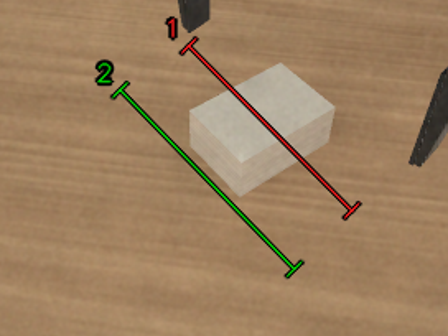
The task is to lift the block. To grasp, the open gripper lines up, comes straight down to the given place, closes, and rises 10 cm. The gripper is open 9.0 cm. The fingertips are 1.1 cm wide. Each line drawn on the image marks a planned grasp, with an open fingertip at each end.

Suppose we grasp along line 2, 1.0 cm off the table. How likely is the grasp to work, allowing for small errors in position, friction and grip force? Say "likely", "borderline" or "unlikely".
unlikely
